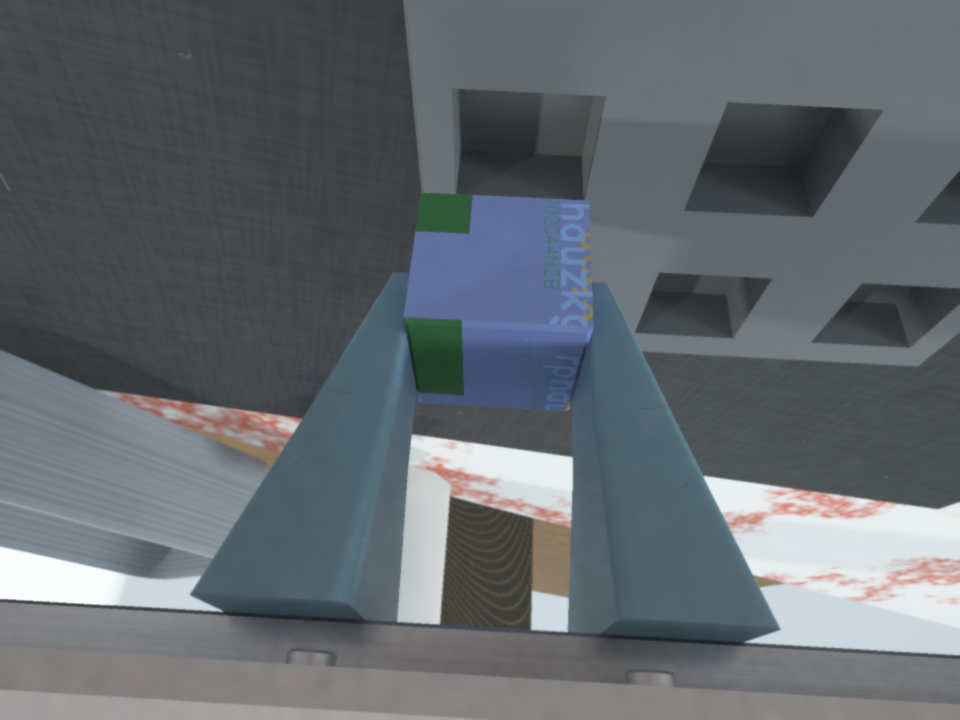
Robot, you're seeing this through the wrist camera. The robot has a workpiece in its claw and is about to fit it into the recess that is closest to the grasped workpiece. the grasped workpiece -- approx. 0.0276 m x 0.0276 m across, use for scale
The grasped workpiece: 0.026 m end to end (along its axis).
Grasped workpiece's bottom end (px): [502, 247]
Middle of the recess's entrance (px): [523, 152]
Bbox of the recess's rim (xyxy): [451, 88, 606, 205]
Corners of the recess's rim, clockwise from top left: [451, 88], [606, 96], [583, 205], [455, 199]
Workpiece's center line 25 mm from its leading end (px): [495, 366]
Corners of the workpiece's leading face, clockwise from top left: [426, 192], [583, 200], [565, 293], [434, 286]
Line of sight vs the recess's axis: 42 deg
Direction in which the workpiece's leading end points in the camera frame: [0.05, -0.87, 0.50]
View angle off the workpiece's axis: 50 deg
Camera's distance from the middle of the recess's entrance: 13.8 cm
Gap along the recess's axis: 24.9 mm
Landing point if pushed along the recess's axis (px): [507, 151]
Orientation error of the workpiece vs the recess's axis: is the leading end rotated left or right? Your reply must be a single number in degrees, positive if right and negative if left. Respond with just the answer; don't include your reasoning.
0
